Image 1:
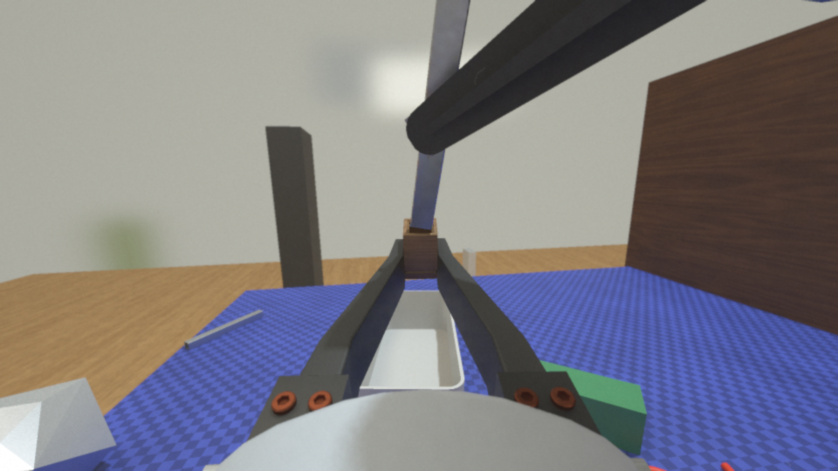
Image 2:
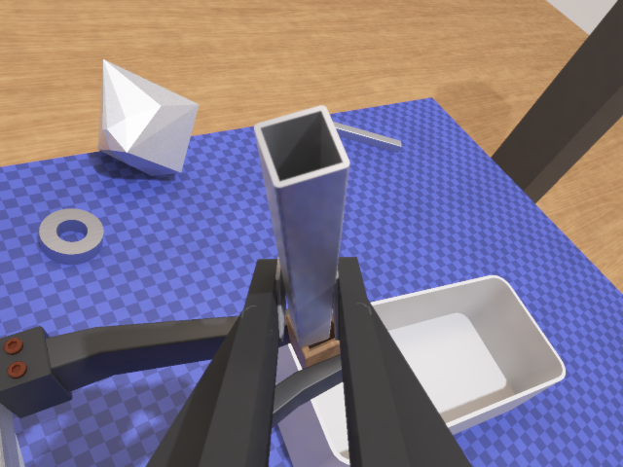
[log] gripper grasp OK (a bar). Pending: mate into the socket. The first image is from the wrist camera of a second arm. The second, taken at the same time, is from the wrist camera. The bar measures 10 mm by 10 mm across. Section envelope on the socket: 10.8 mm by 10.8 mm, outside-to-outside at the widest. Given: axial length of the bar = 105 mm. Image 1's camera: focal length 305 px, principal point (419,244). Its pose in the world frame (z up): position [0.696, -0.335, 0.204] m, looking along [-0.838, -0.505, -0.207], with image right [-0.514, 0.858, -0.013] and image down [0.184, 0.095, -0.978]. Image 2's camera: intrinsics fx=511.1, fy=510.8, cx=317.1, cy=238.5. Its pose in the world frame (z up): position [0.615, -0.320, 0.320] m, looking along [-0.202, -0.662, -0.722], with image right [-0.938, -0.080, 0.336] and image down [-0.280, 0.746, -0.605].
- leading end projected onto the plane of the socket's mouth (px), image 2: (310,332)
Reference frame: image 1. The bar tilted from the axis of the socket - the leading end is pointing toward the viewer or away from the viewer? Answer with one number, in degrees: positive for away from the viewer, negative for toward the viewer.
3
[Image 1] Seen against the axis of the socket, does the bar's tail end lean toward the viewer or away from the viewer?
toward
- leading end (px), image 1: (421,222)
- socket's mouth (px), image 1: (420,226)
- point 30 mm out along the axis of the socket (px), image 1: (419,164)
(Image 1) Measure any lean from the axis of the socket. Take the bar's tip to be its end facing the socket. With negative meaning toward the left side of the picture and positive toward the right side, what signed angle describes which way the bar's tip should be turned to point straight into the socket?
+8°
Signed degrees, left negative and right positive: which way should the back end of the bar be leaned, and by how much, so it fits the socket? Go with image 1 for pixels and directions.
-8°
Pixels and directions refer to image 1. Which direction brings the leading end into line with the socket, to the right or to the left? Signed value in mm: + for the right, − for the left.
-0.8
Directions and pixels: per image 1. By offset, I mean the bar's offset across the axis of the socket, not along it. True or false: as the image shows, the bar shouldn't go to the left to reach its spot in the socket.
False
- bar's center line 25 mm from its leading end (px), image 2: (308,307)
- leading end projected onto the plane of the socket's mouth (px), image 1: (421,229)
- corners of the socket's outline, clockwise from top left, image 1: (409,220), (431,220), (432,231), (408,232)
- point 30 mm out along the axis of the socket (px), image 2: (316,287)
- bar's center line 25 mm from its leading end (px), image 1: (429,171)
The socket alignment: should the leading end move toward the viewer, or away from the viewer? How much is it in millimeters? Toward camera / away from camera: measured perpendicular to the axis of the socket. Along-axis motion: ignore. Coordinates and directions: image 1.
3.0 mm away
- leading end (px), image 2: (309,328)
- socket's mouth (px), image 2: (317,326)
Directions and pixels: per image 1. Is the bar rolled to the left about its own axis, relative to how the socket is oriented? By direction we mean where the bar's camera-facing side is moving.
yes
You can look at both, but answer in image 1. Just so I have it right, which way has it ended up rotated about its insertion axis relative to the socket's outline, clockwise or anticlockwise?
Clockwise
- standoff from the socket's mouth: 3.8 mm
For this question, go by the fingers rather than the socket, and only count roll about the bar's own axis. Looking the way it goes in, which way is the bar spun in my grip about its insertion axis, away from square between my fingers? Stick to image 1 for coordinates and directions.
Counterclockwise
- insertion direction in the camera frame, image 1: [0.02, 0.83, 0.56]
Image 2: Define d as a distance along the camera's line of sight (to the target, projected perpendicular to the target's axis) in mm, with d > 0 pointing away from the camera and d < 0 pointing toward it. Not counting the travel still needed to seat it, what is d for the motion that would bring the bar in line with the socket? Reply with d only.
1.8
